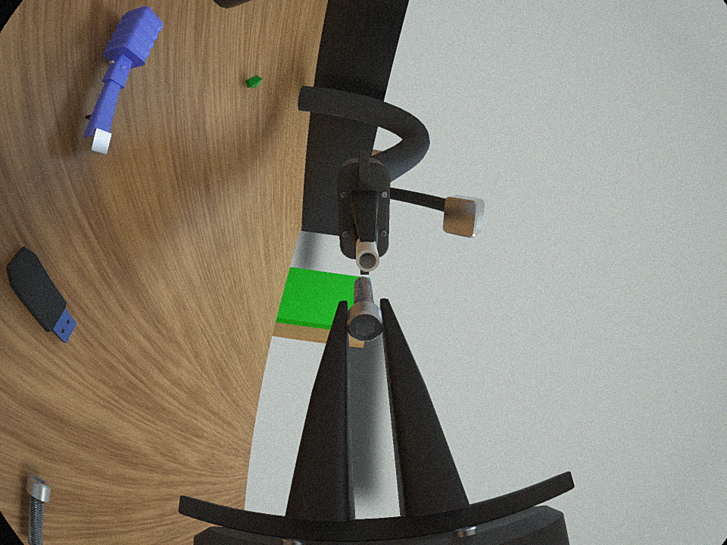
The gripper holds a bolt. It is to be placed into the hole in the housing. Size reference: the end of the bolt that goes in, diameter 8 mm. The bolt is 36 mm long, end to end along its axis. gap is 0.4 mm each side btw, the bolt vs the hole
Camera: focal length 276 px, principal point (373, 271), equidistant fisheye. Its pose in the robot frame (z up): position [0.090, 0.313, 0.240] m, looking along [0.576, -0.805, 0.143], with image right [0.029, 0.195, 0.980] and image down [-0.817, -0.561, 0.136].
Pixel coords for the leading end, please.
(362, 284)
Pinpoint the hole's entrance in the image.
(367, 260)
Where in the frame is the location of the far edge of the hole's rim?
(368, 268)
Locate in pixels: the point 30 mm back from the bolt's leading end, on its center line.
(364, 318)
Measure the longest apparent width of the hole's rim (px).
17 px
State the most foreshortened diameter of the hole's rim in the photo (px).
16 px
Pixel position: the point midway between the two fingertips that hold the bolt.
(363, 305)
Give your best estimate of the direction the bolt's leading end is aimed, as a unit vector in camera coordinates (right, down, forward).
[-0.06, -0.37, 0.93]
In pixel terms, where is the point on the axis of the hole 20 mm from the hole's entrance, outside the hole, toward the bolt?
(369, 275)
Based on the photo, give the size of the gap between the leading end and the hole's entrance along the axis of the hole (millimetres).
19.8 mm
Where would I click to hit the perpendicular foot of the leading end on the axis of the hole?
(369, 275)
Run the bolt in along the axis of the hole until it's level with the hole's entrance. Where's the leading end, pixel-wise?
(361, 268)
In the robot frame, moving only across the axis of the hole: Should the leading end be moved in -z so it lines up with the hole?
No
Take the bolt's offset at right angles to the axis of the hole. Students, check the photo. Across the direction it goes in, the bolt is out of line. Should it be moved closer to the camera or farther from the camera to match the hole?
Closer
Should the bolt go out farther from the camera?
No
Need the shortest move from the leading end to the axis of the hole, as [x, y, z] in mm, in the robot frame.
[2.4, 3.8, 2.3]
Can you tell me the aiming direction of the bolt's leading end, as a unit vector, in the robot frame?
[0.83, -0.55, 0.03]
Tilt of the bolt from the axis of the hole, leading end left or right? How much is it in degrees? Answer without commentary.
0°
